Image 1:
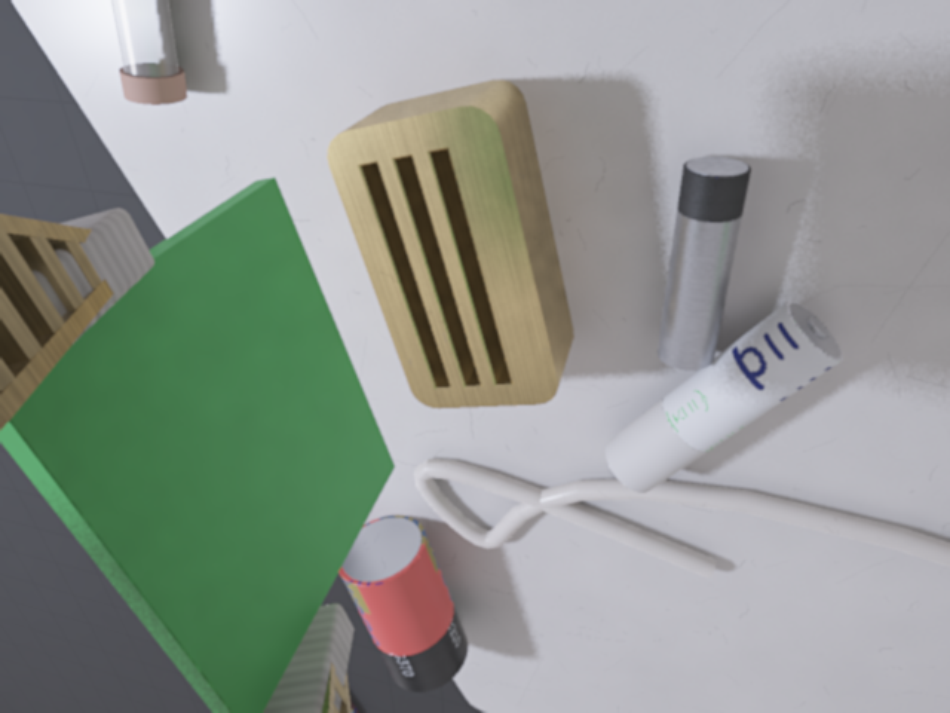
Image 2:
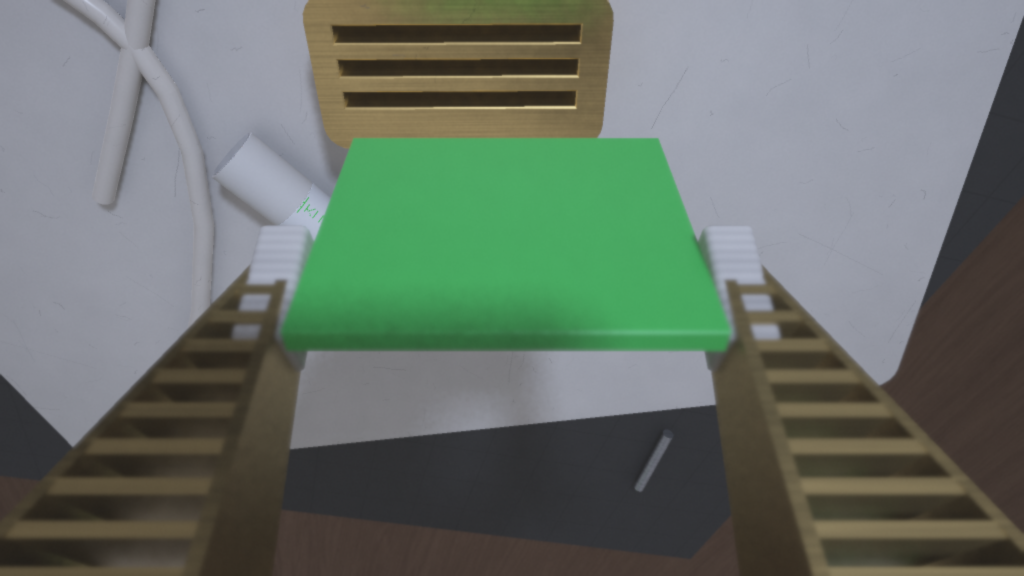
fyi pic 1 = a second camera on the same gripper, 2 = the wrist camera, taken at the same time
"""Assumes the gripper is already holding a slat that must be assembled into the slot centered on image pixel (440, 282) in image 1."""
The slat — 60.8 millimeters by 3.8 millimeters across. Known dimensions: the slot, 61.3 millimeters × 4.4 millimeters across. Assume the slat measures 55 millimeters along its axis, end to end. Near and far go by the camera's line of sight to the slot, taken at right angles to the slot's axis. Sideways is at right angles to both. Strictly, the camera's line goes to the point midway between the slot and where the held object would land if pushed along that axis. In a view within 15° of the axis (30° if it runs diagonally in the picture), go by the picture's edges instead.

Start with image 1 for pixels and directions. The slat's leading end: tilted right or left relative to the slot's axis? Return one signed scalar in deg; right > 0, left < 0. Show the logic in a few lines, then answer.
Leading end at x=334, y=339
50 mm back along its center line: x=155, y=557
If it were straight, that would be at x=153, y=554
The difference has a component of 3.5 px right
At about 8.35 px/mm, that's 3.5 / 8.35 = 0.4 mm
Its rear end leans asin(0.4 / 50) = 0° that way
Final answer: 0
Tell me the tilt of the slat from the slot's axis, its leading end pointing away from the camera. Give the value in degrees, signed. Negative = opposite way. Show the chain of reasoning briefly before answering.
If it were straight, the slat would be seen about 43° from end-on
It's seen about 43° from end-on
Its rear end leans 43 - 43 = 0°
Final answer: 0
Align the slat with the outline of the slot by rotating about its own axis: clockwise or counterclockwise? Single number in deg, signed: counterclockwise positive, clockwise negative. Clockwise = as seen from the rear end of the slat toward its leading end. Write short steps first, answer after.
Across its leading end, its midline runs from x=266, y=178 to x=387, y=465
Matched to the slot, that would run from x=266, y=178 to x=387, y=465
So it's rolled about 0°
Final answer: 0
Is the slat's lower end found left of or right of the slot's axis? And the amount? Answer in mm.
10.2 mm left
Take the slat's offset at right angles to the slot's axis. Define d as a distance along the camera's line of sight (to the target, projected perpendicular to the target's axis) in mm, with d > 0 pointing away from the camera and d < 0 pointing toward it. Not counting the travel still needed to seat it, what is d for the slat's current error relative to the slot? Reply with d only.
-5.8
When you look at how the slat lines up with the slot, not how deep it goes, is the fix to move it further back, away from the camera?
Yes
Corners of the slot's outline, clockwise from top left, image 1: x=393, y=159, x=411, y=156, x=480, y=386, x=465, y=387
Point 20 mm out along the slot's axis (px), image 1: x=411, y=324
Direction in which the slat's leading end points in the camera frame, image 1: [0.27, -0.55, 0.79]
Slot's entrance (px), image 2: x=458, y=68
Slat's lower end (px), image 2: x=505, y=146
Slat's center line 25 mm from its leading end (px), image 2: x=505, y=216
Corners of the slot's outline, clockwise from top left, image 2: x=337, y=60, x=578, y=59, x=577, y=75, x=340, y=77
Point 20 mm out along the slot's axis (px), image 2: x=454, y=102
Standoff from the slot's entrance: 44.8 mm
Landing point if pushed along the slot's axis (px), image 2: x=503, y=60
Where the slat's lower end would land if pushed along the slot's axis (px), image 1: x=419, y=239
